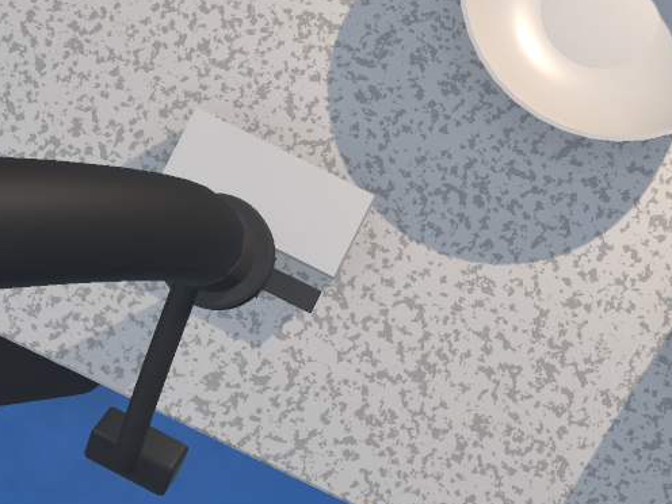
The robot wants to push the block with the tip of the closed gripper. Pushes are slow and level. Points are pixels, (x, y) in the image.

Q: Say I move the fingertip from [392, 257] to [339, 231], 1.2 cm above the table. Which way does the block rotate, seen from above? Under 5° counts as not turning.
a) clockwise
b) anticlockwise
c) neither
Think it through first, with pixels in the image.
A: In the image, it goes mostly left.
The center of mass is at [266, 195].
The push's line passes through the center of mass.
Pushing left, through the center of mass, slides it with almost no turn.
Answer: c
